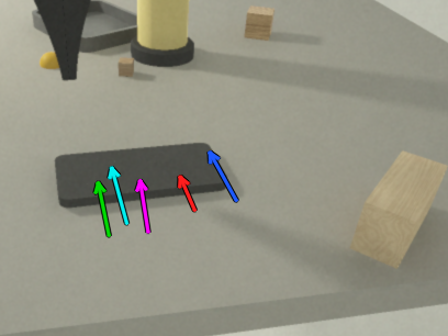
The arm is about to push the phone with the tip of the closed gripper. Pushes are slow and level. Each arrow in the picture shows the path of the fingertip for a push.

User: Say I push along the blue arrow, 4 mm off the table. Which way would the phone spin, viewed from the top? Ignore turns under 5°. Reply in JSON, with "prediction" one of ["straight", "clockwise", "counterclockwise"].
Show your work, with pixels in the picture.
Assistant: The push goes from [236, 200] to [210, 152].
In the picture, it goes mostly up.
The center of mass is at [140, 172].
The push's line passes right of the center of mass.
Pushing up, right of the center of mass, turns it counterclockwise.
Answer: {"prediction": "counterclockwise"}
